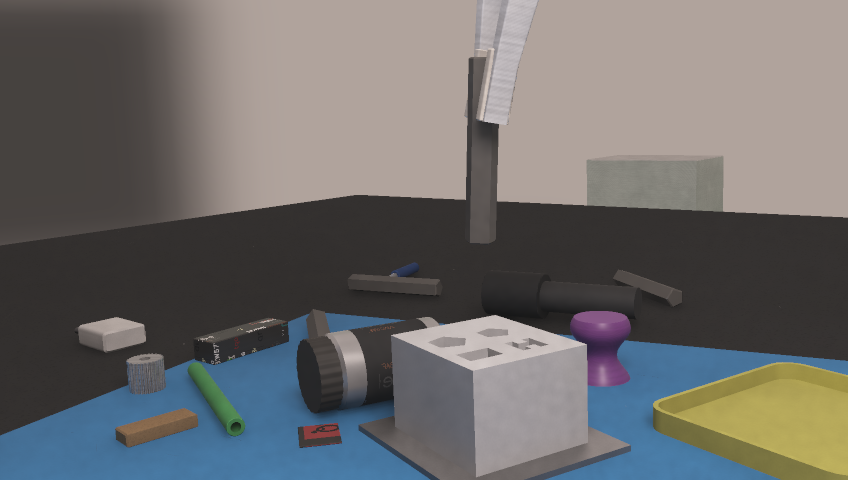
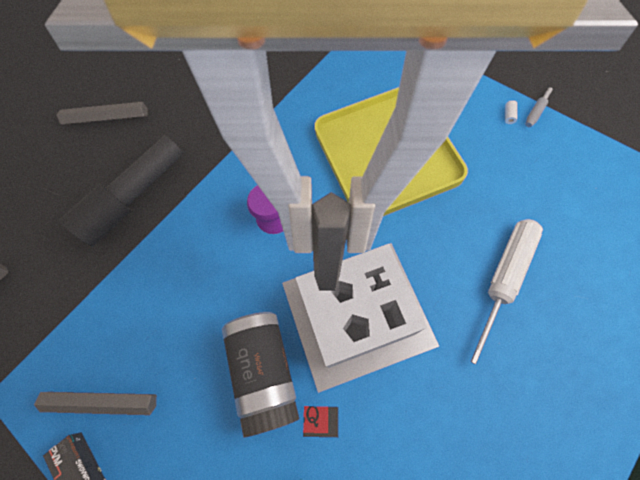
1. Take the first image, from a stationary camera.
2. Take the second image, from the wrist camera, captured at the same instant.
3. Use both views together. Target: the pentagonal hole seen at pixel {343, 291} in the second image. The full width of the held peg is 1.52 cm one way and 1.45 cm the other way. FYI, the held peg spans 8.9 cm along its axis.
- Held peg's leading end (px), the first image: (480, 242)
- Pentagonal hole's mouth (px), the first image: (493, 332)
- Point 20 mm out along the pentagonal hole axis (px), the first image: (492, 292)
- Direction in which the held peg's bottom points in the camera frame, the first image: [-0.01, 0.98, 0.20]
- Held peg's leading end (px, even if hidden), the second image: (327, 280)
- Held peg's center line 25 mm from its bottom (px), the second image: (327, 267)
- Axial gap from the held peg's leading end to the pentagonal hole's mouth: 43.8 mm
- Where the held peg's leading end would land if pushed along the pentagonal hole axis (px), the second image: (329, 296)
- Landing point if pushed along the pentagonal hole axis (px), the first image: (482, 328)

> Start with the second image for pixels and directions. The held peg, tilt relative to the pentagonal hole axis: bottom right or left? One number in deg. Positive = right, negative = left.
-4

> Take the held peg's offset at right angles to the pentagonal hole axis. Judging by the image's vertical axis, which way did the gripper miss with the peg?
Down

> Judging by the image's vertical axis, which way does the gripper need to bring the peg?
Up

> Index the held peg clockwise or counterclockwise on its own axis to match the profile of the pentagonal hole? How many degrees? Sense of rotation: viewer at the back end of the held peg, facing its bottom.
Counterclockwise, 20°

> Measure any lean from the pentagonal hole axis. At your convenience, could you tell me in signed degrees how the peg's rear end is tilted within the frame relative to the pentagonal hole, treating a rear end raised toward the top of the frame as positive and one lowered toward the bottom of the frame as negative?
+2°

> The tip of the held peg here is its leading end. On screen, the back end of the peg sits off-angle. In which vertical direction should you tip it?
Down

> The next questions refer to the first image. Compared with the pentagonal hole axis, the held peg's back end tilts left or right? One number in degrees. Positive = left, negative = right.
-3
